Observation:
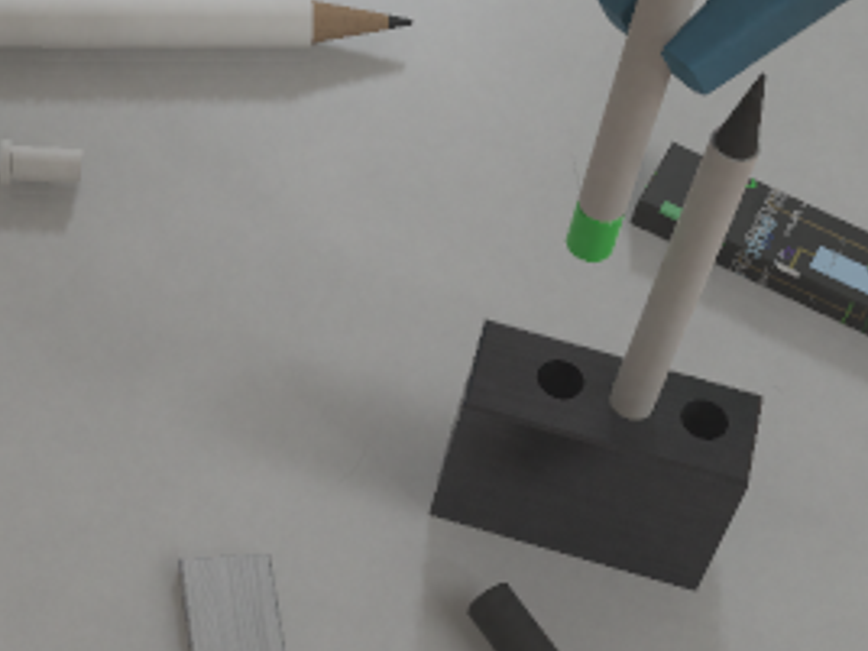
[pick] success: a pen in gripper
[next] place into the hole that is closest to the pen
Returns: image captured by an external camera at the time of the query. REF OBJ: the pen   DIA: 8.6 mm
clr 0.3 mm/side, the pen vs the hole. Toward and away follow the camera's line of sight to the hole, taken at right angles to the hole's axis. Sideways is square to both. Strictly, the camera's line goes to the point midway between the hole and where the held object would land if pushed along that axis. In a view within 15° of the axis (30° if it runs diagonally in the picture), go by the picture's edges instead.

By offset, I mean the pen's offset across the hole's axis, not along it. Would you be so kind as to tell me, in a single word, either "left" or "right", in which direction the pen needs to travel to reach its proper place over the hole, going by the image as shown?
right
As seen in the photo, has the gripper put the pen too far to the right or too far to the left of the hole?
It has put it too far to the left.
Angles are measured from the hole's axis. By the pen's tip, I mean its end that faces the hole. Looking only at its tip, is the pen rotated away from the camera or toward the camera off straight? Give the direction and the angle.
Away from the camera, 3°
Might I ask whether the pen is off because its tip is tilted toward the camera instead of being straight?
No
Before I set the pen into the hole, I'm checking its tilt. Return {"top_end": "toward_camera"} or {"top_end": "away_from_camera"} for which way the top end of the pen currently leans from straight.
{"top_end": "toward_camera"}
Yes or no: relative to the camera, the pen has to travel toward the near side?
No
